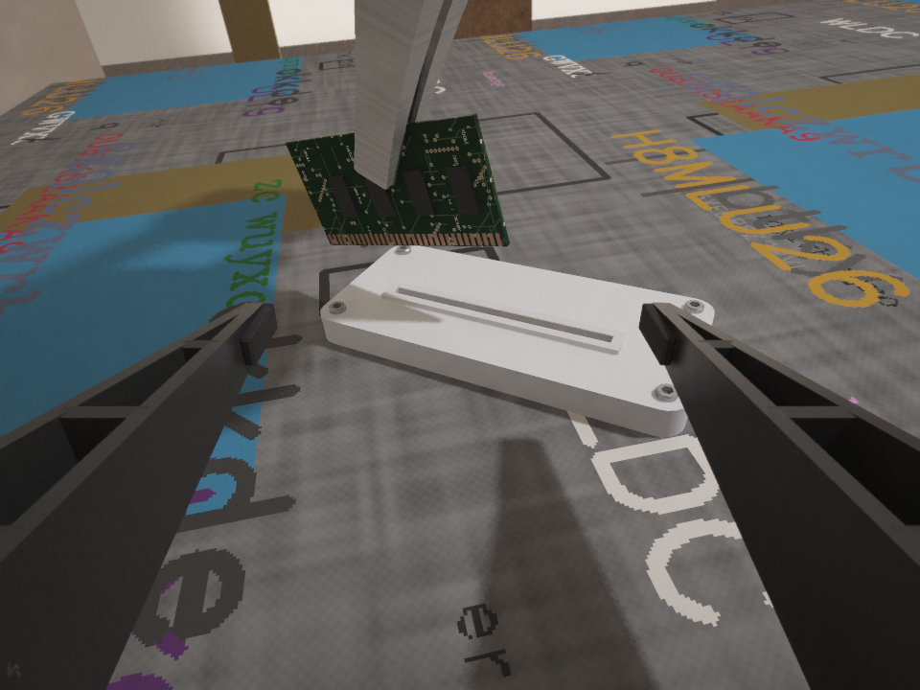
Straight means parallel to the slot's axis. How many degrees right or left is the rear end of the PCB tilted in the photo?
12° left.
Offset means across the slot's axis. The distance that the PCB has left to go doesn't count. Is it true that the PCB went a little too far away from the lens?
Yes
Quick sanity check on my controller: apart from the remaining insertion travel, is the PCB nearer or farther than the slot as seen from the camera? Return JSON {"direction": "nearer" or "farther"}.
{"direction": "farther"}
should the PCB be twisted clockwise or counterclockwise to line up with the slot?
counterclockwise
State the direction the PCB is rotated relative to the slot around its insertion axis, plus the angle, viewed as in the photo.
clockwise, 4°
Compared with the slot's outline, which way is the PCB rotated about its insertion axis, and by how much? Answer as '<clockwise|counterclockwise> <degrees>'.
clockwise 4
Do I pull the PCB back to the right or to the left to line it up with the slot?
right
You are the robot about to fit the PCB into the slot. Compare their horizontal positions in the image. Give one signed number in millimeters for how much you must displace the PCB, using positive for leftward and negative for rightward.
-22.5 mm
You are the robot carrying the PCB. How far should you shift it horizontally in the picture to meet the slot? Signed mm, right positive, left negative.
+22.5 mm
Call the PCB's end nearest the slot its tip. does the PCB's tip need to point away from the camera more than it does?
yes
